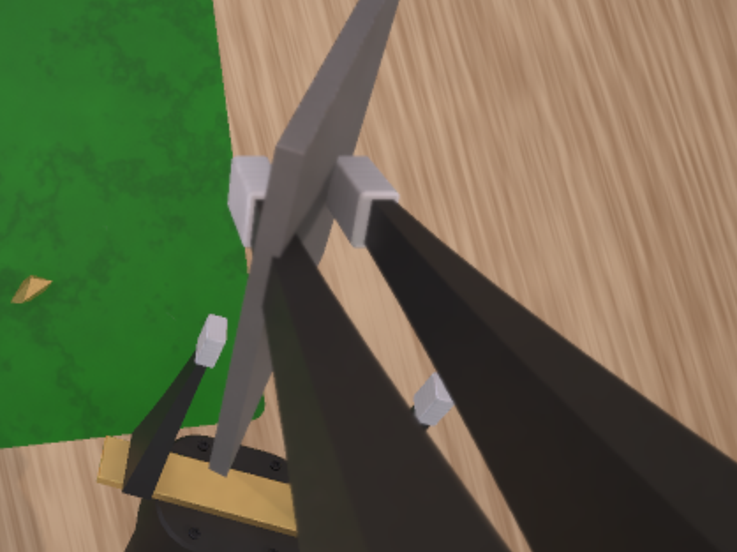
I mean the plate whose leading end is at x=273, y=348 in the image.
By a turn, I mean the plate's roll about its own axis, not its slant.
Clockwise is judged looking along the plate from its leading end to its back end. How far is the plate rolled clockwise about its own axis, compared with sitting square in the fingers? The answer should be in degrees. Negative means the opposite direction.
-29

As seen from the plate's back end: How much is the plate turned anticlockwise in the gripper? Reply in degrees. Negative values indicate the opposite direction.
-29

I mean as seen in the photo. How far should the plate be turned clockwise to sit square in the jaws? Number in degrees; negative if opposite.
-29

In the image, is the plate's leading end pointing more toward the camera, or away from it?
Away
